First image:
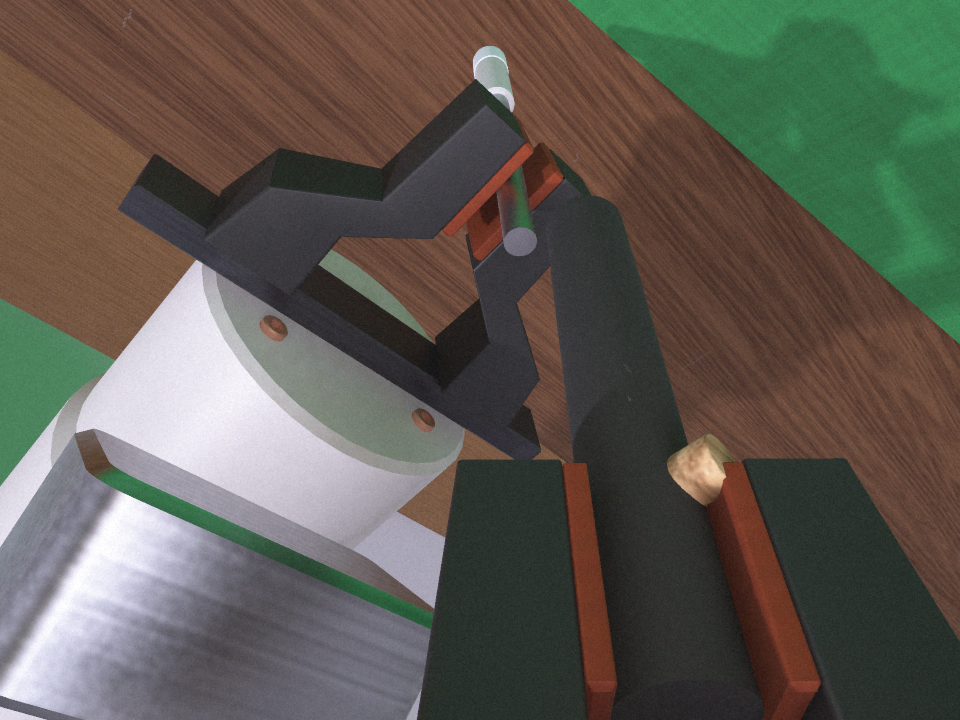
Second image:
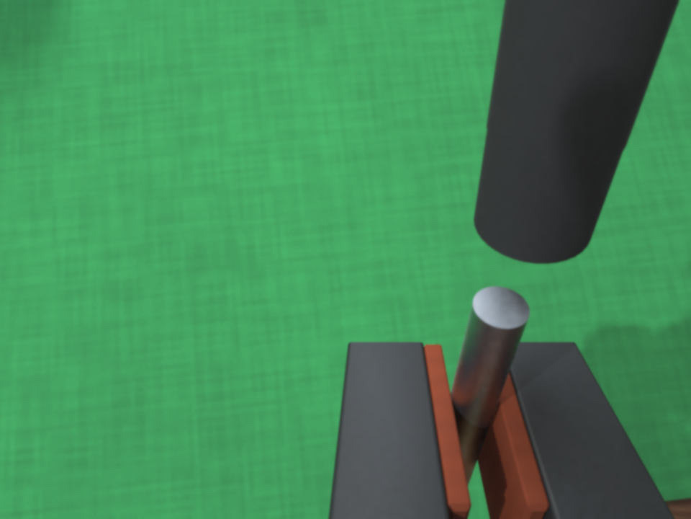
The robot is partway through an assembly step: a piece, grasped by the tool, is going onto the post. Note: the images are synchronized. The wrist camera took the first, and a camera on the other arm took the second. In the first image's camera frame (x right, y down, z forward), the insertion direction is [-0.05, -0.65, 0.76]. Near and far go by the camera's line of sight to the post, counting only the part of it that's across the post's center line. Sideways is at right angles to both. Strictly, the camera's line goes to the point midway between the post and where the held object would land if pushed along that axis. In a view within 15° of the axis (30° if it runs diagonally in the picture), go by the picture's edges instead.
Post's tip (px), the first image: (520, 242)
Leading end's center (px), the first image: (584, 229)
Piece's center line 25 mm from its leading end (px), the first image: (605, 330)
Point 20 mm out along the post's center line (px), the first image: (533, 321)
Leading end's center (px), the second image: (530, 225)
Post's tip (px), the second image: (501, 306)
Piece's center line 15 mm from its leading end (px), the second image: (565, 86)
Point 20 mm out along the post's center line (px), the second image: (561, 106)
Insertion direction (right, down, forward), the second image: [0.00, 0.72, 0.69]
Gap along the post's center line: 2.3 mm
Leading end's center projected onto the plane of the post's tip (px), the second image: (525, 242)
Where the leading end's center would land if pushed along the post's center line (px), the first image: (582, 221)

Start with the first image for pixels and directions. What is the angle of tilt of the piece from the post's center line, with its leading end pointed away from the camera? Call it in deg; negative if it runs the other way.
+2

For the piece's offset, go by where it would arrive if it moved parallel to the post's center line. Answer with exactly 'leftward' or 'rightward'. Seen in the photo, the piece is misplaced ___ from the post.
rightward

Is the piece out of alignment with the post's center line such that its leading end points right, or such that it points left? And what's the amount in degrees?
3 degrees right

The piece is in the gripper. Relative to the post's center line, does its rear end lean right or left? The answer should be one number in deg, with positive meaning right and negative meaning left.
-3

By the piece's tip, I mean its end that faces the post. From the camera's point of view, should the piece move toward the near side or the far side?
Toward the far side.

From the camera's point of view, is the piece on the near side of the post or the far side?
The near side.
